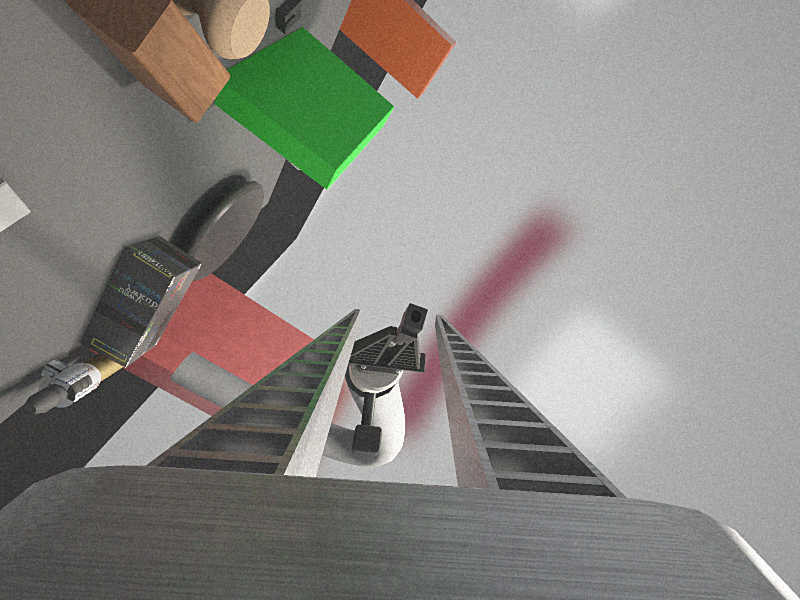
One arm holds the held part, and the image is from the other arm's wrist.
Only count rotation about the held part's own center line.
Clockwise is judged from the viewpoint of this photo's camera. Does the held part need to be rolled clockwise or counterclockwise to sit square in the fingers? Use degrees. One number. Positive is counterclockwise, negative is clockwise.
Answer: 11

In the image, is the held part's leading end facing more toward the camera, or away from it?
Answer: toward

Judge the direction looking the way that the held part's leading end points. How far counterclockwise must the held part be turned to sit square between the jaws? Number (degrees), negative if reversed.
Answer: -11

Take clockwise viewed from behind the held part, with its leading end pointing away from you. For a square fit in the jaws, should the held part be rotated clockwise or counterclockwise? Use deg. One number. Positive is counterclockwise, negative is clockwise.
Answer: -11
